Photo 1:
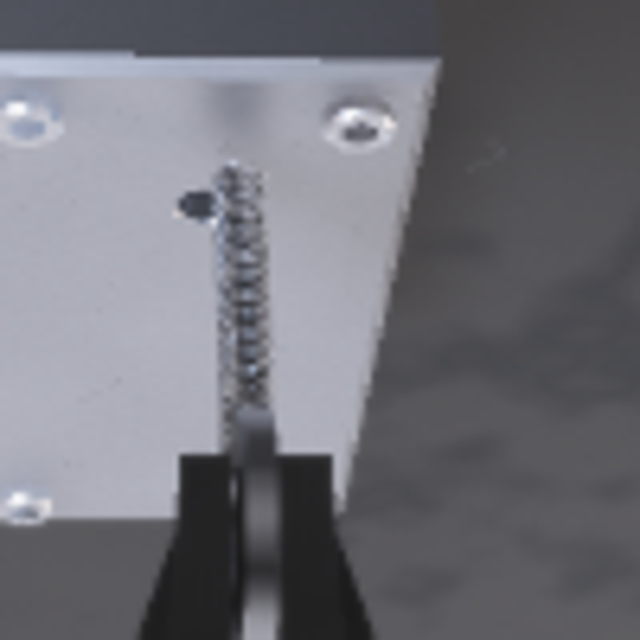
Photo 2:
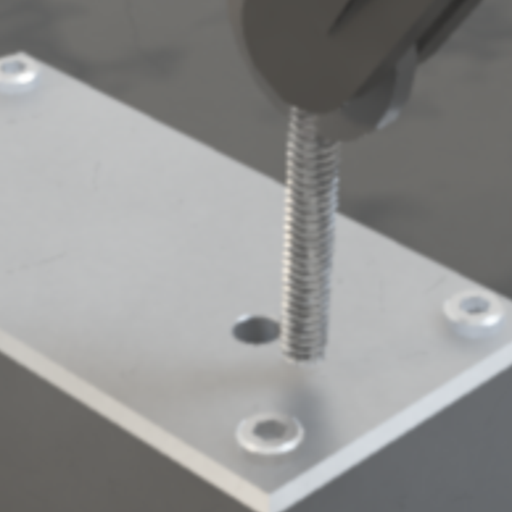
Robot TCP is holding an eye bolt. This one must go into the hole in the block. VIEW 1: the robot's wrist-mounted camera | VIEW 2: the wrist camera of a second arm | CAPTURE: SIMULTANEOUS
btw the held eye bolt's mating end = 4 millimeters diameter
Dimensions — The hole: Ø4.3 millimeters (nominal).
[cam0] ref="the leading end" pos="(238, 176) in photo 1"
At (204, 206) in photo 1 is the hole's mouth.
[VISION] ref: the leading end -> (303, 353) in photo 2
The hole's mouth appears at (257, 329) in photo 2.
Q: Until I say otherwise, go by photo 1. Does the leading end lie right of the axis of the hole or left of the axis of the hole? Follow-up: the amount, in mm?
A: right, 3 mm
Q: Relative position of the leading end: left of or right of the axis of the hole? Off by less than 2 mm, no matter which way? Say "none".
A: right
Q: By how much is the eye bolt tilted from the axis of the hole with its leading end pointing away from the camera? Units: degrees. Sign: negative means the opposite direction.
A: 4
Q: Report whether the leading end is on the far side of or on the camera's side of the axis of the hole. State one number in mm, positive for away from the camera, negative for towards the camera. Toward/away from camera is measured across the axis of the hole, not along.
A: -7
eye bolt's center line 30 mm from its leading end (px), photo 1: (250, 528)
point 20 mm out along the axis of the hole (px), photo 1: (210, 436)
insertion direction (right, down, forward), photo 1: [-0.03, -0.82, 0.57]
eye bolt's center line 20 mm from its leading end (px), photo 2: (314, 146)
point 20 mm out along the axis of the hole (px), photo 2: (249, 122)
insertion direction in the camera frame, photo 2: [0.00, 0.79, 0.61]
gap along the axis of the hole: 2 mm
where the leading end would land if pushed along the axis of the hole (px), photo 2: (304, 376)
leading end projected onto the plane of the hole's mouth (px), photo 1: (238, 150)
